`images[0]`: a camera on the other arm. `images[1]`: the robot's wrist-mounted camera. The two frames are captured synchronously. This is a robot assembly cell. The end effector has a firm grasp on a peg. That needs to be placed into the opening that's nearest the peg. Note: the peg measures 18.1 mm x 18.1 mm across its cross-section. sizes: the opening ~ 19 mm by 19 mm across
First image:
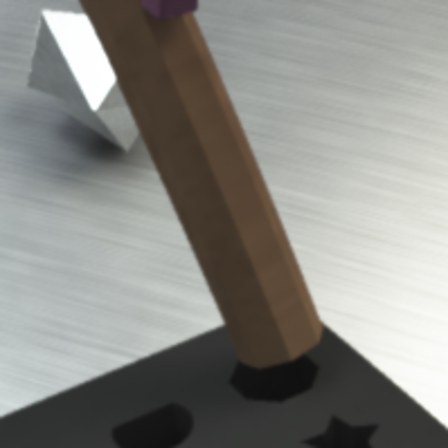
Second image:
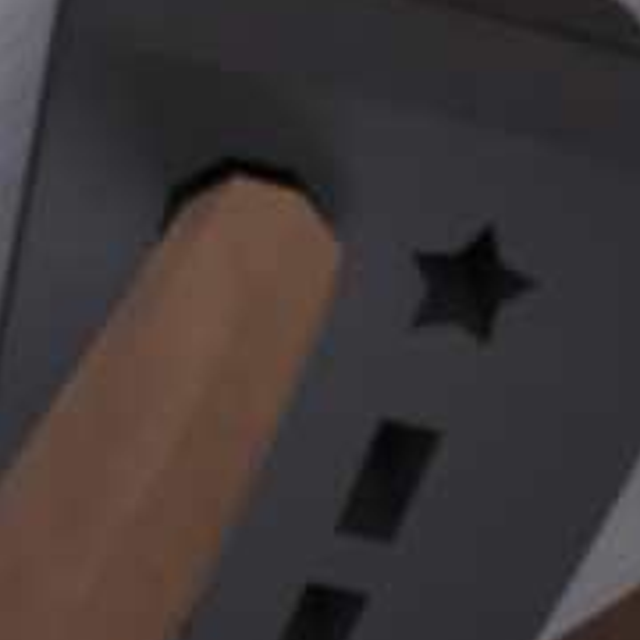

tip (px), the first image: (282, 344)
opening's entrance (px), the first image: (274, 374)
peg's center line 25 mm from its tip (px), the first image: (240, 243)
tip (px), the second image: (258, 254)
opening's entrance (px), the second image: (241, 235)
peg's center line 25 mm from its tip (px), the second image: (184, 391)
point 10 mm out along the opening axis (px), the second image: (242, 279)
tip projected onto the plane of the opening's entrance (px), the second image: (256, 220)
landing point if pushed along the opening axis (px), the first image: (285, 373)
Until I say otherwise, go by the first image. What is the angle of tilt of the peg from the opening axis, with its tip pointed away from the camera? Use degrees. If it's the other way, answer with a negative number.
-11
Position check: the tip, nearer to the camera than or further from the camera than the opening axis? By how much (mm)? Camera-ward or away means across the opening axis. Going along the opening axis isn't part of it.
0.1 mm nearer
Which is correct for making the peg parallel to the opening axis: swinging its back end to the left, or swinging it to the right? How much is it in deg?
14 degrees right
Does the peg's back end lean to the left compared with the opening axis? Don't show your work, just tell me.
yes
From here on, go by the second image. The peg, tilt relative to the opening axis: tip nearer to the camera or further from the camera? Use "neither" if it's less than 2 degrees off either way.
nearer
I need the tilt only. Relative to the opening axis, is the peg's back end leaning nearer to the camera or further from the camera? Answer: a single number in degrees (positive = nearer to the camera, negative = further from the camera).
-3
